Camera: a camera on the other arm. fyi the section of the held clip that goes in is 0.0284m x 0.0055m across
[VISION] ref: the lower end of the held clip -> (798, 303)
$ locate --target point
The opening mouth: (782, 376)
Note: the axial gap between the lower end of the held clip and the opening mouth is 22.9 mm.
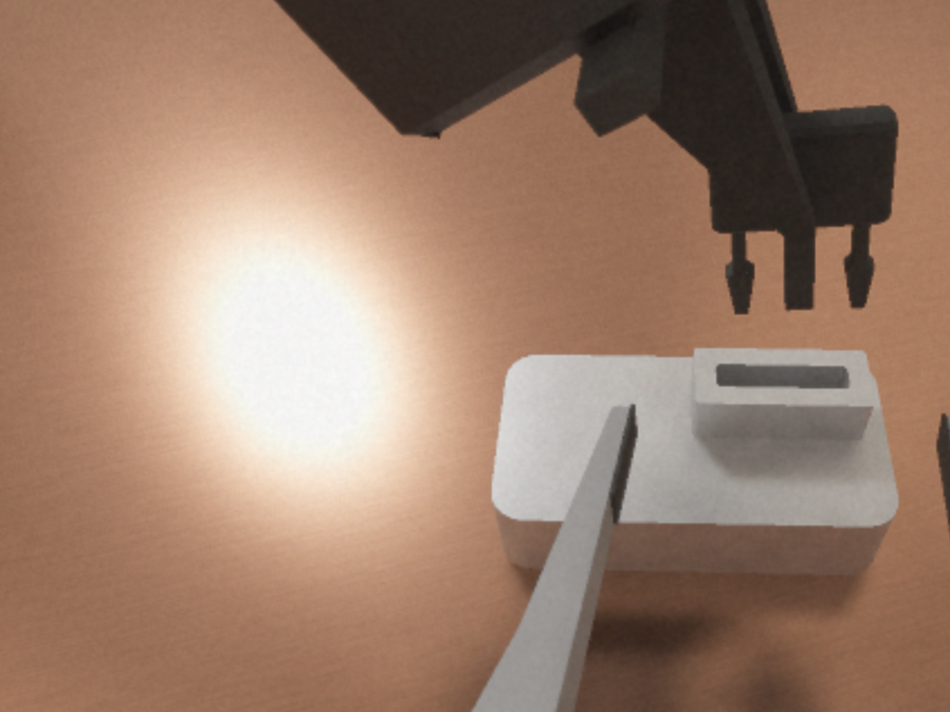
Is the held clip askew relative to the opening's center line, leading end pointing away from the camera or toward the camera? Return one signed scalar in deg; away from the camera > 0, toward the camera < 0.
-8

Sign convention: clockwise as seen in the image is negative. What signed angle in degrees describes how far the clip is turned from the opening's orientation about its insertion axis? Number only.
-3

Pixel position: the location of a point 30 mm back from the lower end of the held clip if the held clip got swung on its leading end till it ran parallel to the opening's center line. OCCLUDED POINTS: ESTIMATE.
(825, 181)

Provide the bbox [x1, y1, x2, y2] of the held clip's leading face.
[734, 291, 865, 314]

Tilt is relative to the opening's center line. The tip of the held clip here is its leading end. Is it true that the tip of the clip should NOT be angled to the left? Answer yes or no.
no

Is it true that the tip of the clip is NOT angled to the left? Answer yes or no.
yes

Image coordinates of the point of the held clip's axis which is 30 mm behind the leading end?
(799, 166)

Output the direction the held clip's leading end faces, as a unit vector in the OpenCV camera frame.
[0.12, 0.72, 0.68]

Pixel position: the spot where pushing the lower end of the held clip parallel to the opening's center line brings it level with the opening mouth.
(782, 376)

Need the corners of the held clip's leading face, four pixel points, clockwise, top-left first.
(734, 298), (862, 291), (865, 308), (734, 314)
